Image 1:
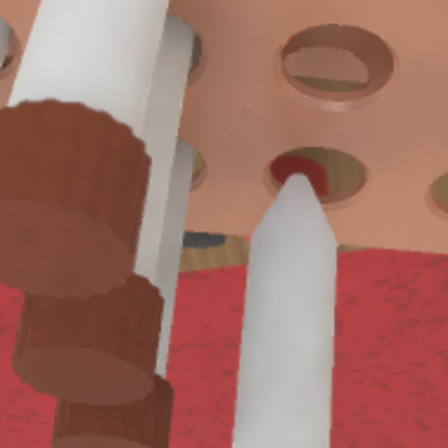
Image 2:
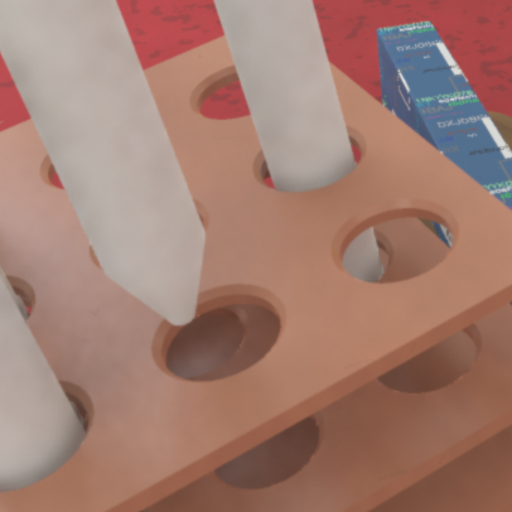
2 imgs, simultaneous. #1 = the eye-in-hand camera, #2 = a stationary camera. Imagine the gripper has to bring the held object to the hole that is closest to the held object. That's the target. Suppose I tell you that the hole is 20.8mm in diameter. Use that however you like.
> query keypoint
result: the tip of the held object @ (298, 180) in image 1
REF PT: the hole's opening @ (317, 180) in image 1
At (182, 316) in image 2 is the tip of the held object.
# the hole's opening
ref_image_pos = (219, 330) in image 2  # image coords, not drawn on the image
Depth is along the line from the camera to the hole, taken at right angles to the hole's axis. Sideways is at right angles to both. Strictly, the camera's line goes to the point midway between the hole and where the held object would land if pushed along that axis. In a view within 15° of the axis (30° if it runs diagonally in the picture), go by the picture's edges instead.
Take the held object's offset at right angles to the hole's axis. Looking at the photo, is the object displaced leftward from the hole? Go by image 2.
Yes
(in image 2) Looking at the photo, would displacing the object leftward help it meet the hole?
No
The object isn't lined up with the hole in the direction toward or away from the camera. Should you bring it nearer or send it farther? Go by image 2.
Nearer
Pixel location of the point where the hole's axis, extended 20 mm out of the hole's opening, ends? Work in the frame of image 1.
(312, 262)
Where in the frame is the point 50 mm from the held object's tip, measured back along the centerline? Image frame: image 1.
(283, 407)
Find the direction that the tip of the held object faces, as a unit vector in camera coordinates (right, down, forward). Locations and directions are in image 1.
[0.02, -0.88, 0.47]
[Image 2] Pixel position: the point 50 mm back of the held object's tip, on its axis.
(75, 64)
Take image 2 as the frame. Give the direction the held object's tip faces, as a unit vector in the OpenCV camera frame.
[0.16, 0.77, 0.62]
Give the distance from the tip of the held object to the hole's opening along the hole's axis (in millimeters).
3 mm
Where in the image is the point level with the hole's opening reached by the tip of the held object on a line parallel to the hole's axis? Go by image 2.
(188, 329)
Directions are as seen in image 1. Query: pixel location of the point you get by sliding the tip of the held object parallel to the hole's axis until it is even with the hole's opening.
(299, 167)
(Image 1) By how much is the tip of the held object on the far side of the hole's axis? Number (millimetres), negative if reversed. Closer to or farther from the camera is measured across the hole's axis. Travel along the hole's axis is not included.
-4
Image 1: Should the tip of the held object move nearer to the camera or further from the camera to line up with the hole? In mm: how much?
Further, 4 mm
